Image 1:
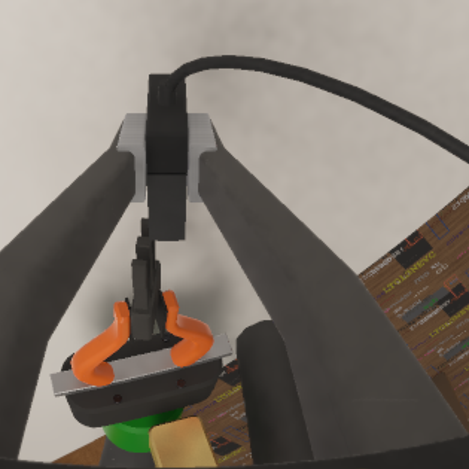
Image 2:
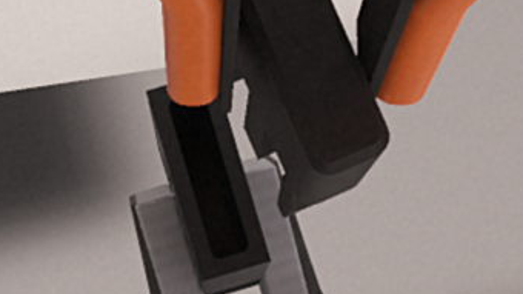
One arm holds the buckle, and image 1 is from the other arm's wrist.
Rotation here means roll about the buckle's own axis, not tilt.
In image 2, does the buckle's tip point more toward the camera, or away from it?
away
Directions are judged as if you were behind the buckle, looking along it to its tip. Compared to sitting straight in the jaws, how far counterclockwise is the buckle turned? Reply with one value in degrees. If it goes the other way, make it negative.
23.8
